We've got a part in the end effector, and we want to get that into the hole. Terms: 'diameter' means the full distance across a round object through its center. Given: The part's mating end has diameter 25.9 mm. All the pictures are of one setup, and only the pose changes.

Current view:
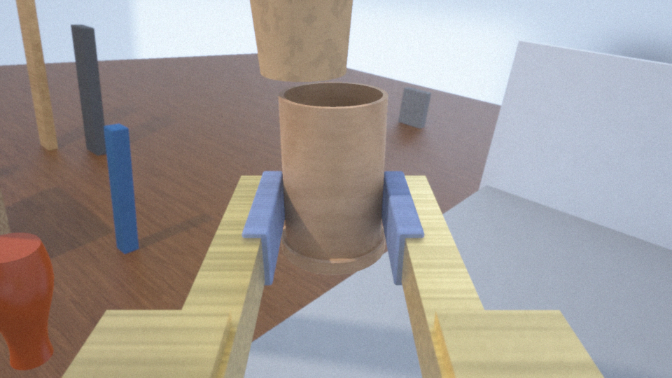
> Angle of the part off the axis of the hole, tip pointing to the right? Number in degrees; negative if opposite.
0

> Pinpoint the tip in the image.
x=303, y=71

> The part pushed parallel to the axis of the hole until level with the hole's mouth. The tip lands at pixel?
x=304, y=91

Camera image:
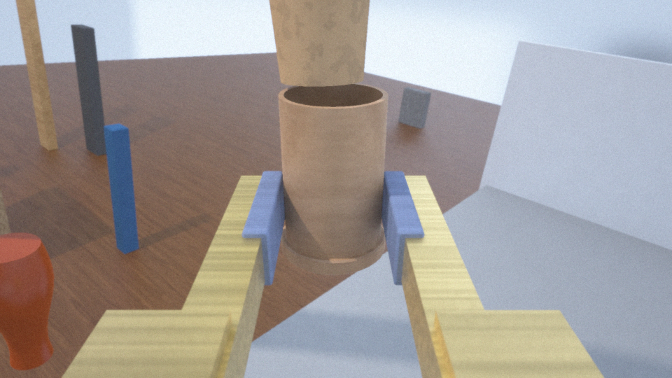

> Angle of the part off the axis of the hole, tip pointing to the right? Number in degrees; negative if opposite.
1

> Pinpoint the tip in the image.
x=322, y=80

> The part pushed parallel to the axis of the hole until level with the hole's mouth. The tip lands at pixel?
x=322, y=89

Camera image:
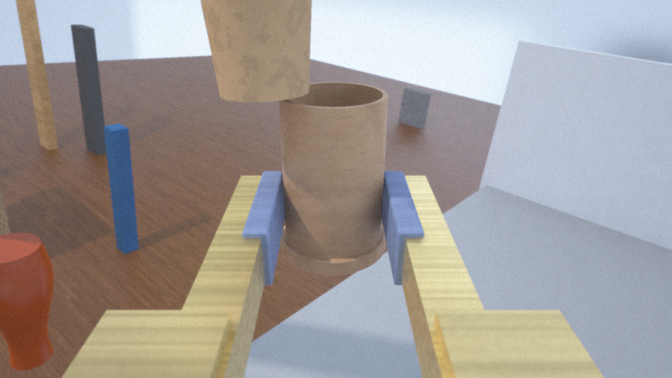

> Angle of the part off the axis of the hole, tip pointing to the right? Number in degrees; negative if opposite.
1

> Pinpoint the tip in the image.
x=265, y=93

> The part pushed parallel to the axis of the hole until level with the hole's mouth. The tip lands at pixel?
x=265, y=97

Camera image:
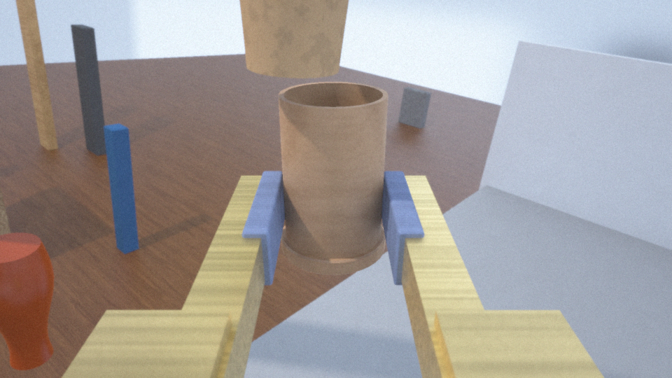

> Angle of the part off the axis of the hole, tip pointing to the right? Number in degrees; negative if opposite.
-3

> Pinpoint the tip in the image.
x=293, y=68

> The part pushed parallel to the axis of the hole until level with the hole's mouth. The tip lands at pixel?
x=294, y=98

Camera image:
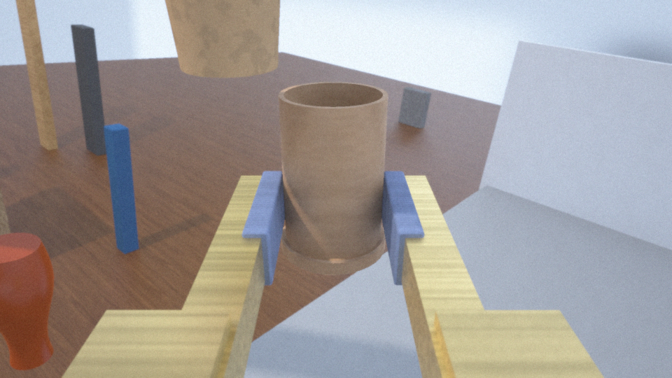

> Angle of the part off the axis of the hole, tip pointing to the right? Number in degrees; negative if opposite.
-1

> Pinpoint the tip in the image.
x=230, y=65

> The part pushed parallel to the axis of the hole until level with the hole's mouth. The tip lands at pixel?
x=233, y=103

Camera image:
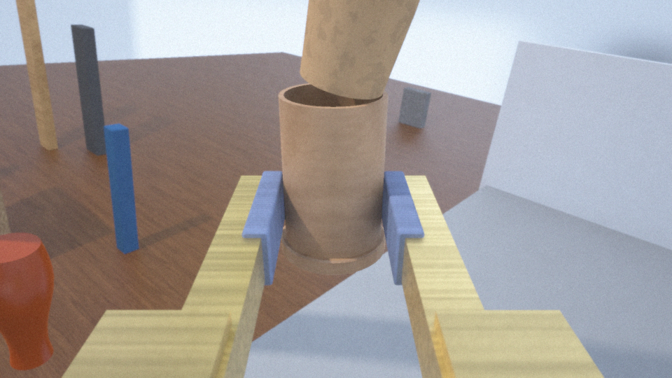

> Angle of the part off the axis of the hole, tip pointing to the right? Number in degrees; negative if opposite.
-14

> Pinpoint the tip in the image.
x=341, y=81

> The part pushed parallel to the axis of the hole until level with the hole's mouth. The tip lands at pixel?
x=341, y=92

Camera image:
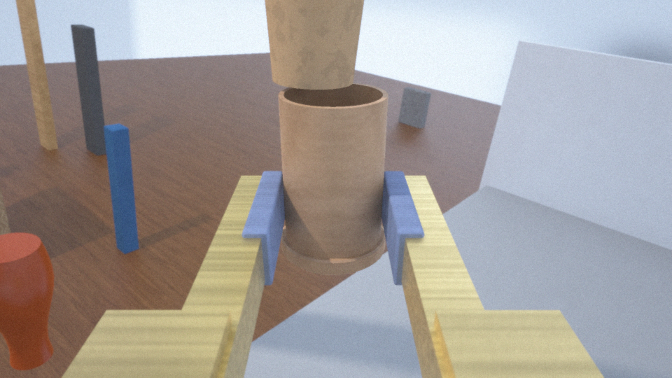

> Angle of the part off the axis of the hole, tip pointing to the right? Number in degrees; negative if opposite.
-2

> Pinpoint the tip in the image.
x=313, y=80

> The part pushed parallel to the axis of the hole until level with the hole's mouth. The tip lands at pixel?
x=313, y=86
